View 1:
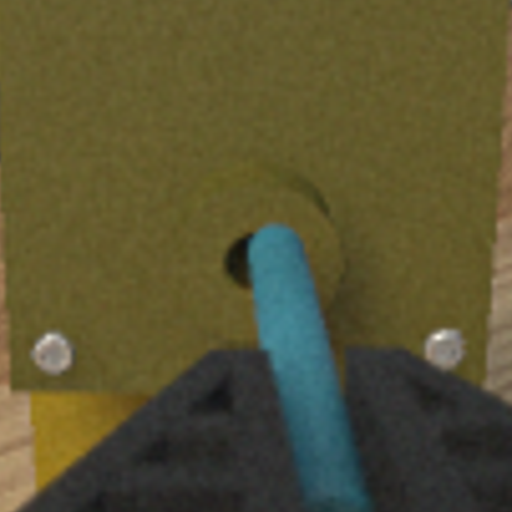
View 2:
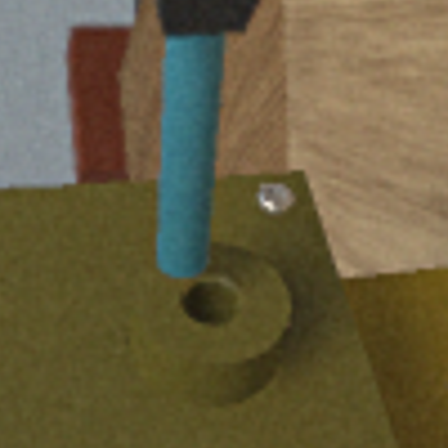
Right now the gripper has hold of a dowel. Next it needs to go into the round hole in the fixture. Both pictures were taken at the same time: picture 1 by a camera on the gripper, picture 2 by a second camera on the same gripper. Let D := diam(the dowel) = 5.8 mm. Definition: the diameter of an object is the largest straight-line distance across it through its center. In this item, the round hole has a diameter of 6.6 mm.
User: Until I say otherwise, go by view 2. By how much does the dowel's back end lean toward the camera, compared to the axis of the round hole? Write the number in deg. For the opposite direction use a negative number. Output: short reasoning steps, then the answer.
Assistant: If it were straight, the dowel would be seen about 40° from end-on
It's seen about 39° from end-on
Its back end leans 40 - 39 = 1° toward the camera, so its leading end points away from the camera
Answer: 1
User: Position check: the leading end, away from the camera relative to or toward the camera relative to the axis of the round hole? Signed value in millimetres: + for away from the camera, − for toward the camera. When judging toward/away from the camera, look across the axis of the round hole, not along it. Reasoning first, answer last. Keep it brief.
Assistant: View 2: leading end at (182, 262), round hole at (212, 300)
View 1: leading end at (276, 250), round hole at (257, 265)
Let g be the gap along the axis, d the offset away from view 2's camera, and s the offset to the right in view 2
s ≈ -4.0 mm
In view 2 it looks 3.7 mm out along the axis: 0.62 g + 0.78 d + 0.02 s = 3.7
In view 1 it looks 2.1 mm across the axis (right is positive): 0.9 d - 0.43 s = 2.1
Solving: g = 5.6 mm, d = 0.4 mm
Answer: 0.4
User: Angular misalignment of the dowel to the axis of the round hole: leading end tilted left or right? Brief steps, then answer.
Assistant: Leading end at (182, 262)
30 mm back along its center line: (194, 68)
If it were straight, that would be at (208, 66)
The difference has a component of 13.9 px left
At about 10.23 px/mm, that's 13.9 / 10.23 = 1.4 mm
Its back end leans asin(1.4 / 30) = 3° that way, so its leading end points right
Answer: right
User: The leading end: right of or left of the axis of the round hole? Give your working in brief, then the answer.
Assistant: Leading end at (182, 262), round hole at (212, 300)
Gap along the axis ≈ 5.5 mm
Pushed straight in, it lands at (178, 292)
Its miss has a component of 34.3 px left
Scale that way ≈ 8.57 px/mm
Offset = 34.3 / 8.57 = 4.0 mm
Answer: left
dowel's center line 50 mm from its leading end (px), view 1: (316, 454)
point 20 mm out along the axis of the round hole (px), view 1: (268, 338)
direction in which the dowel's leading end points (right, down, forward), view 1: [-0.09, -0.27, 0.96]
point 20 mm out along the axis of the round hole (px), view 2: (230, 184)
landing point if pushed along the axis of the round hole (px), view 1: (272, 232)
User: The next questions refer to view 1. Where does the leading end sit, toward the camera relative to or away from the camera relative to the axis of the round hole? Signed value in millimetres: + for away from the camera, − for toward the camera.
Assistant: -3.4
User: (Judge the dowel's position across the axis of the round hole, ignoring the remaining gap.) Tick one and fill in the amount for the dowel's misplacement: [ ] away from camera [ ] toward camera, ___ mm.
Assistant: Toward camera, 3.4 mm
